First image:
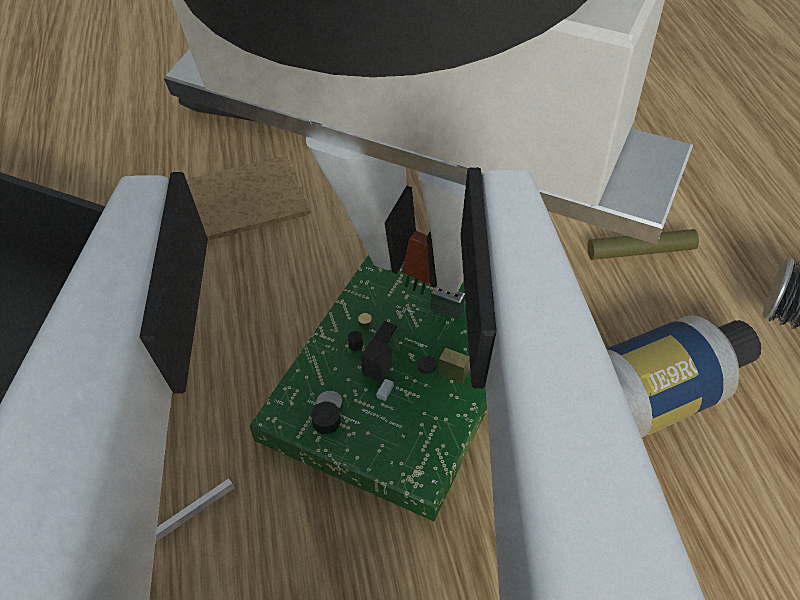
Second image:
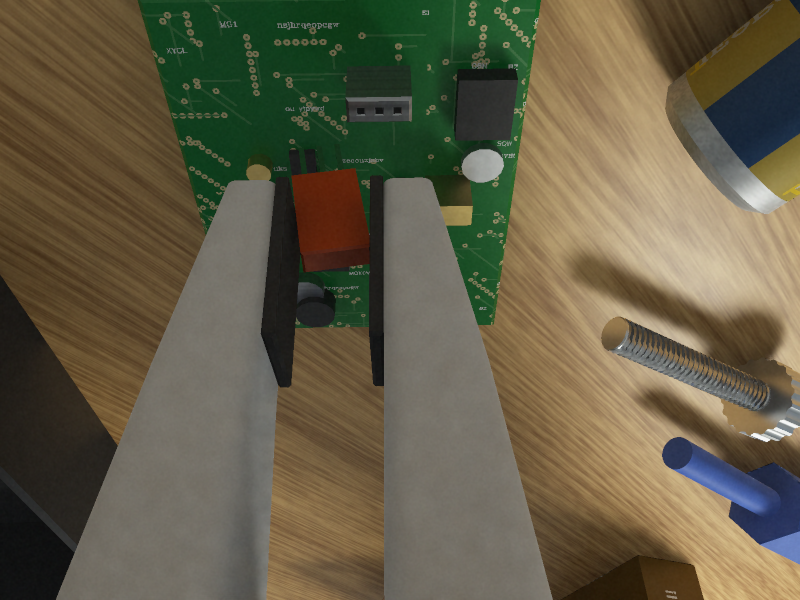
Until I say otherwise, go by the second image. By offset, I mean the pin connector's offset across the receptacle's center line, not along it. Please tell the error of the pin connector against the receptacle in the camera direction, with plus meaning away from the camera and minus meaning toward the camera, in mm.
+5.7 mm
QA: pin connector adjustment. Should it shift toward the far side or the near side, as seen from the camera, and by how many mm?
Near side, 5.7 mm
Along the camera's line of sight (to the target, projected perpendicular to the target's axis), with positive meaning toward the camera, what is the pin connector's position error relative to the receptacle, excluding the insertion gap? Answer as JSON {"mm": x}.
{"mm": -5.7}
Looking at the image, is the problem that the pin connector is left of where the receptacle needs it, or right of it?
It's left of it.
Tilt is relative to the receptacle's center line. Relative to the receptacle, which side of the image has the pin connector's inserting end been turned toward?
Left
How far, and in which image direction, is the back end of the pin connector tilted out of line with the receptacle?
9° to the right
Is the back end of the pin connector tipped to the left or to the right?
right
